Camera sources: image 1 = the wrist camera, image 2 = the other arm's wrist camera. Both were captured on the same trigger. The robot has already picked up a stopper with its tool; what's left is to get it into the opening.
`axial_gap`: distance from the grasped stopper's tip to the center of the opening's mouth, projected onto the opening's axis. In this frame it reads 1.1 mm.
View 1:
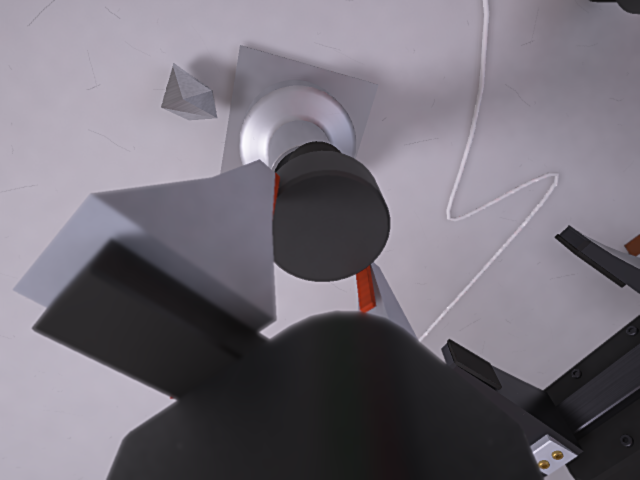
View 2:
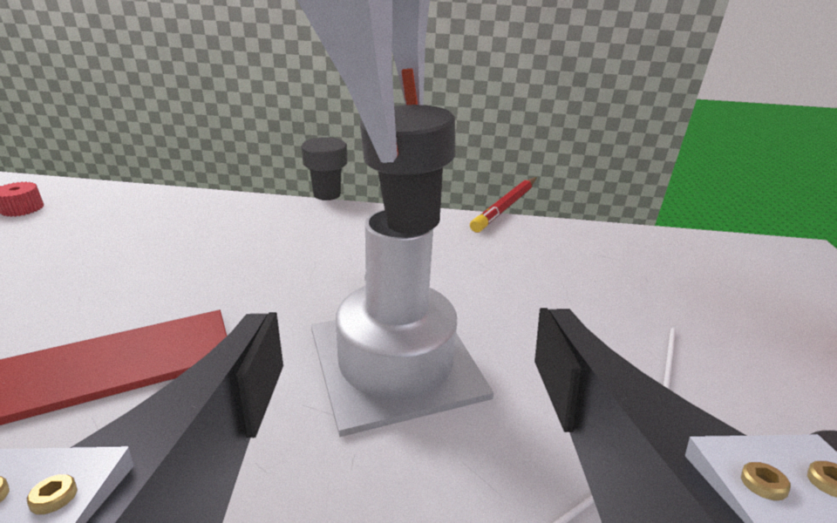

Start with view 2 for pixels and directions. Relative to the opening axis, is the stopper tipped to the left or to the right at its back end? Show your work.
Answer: Tip at (413, 220)
30 mm back along its center line: (409, 153)
If it were straight, that would be at (416, 152)
The difference has a component of 7.0 px to the left
At about 2.55 px/mm, that's 7.0 / 2.55 = 2.7 mm
Its back end leans asin(2.7 / 30) = 5° that way, so its tip points to the right
=> left
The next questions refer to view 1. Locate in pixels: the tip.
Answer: (316, 171)
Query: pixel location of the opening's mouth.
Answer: (307, 182)
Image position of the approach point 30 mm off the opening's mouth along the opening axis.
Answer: (315, 215)
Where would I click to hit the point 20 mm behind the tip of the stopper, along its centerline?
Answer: (320, 194)
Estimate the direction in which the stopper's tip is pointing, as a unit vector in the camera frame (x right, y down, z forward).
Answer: [-0.07, -0.54, 0.84]
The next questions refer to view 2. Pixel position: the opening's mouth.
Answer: (399, 222)
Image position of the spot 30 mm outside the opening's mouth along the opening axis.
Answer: (401, 154)
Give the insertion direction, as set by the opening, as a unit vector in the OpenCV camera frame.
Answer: [-0.04, 0.85, 0.53]
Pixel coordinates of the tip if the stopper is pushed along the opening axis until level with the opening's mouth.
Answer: (413, 223)
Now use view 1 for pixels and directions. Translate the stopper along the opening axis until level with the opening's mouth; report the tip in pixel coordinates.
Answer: (316, 170)
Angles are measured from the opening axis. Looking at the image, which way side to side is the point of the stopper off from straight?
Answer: Right
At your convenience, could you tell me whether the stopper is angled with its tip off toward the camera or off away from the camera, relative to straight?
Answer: Toward
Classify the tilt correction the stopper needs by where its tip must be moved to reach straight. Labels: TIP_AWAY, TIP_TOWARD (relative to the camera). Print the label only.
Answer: TIP_AWAY
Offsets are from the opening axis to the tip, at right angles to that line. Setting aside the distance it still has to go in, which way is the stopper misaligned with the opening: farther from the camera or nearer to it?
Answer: Nearer
